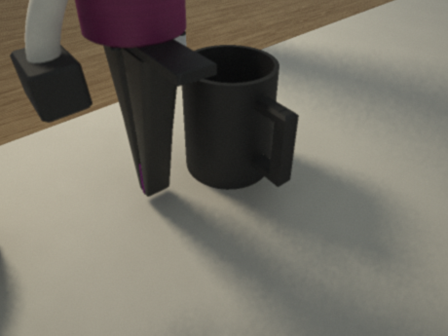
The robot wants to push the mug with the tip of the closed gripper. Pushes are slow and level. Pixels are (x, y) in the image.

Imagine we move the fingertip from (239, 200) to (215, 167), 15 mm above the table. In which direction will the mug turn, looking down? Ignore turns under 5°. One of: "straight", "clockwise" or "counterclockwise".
clockwise
